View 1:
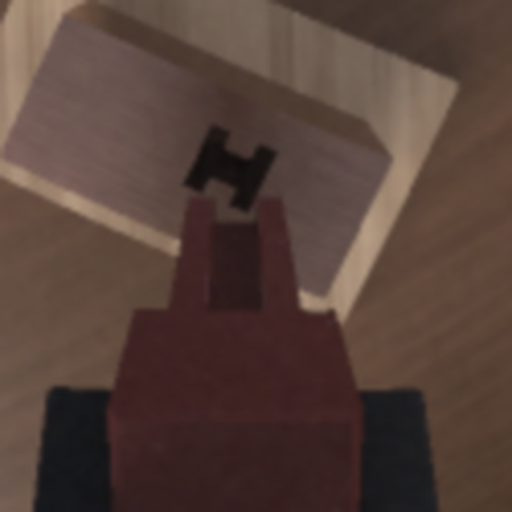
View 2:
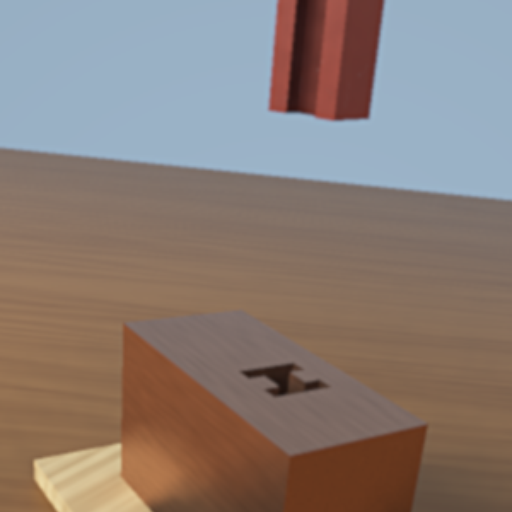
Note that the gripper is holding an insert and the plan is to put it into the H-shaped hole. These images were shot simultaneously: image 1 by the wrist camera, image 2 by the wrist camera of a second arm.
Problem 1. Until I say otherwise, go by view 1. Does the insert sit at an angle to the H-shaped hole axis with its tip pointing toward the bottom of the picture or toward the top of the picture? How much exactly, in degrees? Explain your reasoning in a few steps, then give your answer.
Tip at [235, 241]
50 mm back along its center line: [235, 344]
If it were straight, that would be at [237, 345]
The difference has a component of 1.2 px toward the top of the picture
At about 6.42 px/mm, that's 1.2 / 6.42 = 0.2 mm
Its rear end leans asin(0.2 / 50) = 0° that way
Answer: 0°

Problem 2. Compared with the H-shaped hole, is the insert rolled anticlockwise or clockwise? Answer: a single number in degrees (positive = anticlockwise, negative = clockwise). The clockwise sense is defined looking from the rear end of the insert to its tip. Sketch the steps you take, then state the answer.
Across its tip, its midline runs from [188, 240] to [282, 241]
Matched to the H-shaped hole, that would run from [192, 223] to [277, 258]
So it's rolled about 24° anticlockwise
Answer: 24

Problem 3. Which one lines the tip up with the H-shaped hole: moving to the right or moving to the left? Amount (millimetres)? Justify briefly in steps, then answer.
Tip at [235, 241], H-shaped hole at [230, 168]
Gap along the axis ≈ 65.6 mm
Pushed straight in, it lands at [233, 162]
Its miss has a component of 3.2 px to the right
Scale that way ≈ 4.13 px/mm
Offset = 3.2 / 4.13 = 0.8 mm
Answer: Left, 0.8 mm

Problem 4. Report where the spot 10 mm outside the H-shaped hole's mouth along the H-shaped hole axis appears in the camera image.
[230, 178]

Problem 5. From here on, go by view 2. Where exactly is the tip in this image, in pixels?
[319, 115]

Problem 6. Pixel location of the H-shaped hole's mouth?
[284, 379]

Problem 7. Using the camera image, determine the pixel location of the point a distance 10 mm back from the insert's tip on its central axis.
[324, 68]

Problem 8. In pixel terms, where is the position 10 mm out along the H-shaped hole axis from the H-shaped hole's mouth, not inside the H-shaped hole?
[288, 343]

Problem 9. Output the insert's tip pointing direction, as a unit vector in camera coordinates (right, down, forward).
[-0.10, 0.91, 0.41]

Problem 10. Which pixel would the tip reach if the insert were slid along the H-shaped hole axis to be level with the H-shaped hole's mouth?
[290, 378]

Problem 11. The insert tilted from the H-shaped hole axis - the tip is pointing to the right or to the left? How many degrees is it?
0°

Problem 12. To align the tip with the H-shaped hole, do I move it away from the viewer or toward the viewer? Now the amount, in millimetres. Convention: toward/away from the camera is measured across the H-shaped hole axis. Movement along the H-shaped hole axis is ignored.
Toward, 1.1 mm

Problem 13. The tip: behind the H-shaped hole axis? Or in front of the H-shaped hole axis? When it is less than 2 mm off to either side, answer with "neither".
neither
